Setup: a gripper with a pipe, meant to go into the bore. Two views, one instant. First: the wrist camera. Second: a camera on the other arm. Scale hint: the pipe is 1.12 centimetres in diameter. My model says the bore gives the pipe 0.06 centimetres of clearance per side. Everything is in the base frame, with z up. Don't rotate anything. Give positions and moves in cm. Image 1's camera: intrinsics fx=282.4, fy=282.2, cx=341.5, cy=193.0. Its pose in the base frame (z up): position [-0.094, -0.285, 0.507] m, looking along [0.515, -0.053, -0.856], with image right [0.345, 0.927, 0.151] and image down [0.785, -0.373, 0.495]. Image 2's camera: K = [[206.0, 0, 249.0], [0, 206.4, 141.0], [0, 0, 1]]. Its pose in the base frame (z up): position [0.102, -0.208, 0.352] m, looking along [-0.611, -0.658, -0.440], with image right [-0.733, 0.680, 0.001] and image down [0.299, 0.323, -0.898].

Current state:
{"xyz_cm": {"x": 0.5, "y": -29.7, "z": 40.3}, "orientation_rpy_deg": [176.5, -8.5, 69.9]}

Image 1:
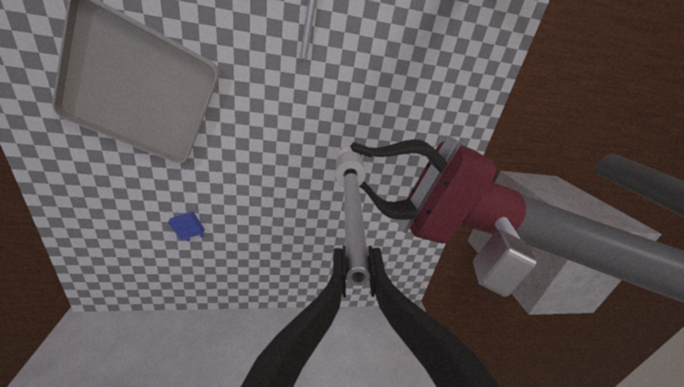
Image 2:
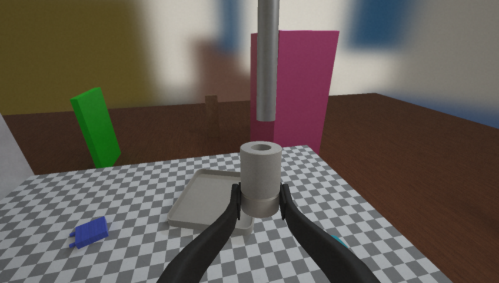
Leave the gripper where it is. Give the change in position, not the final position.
{"x": 0.0, "y": 0.0, "z": 0.0}
